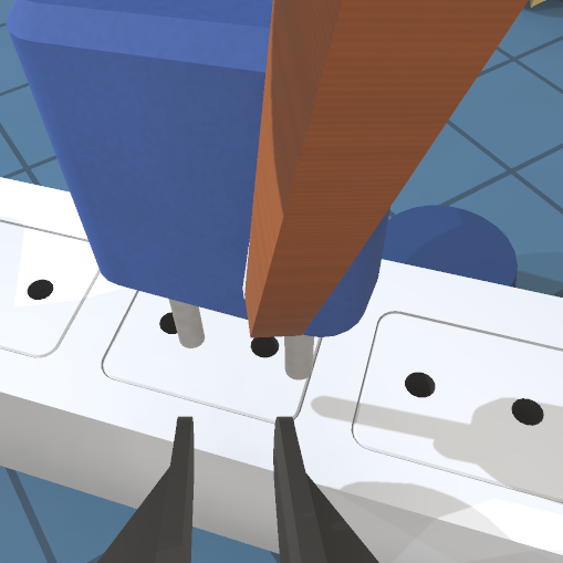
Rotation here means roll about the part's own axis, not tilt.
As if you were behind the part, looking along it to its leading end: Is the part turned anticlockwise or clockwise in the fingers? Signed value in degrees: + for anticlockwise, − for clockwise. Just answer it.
-28.2
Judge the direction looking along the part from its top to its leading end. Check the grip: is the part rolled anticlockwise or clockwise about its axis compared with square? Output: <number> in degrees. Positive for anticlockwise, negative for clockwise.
-28.2
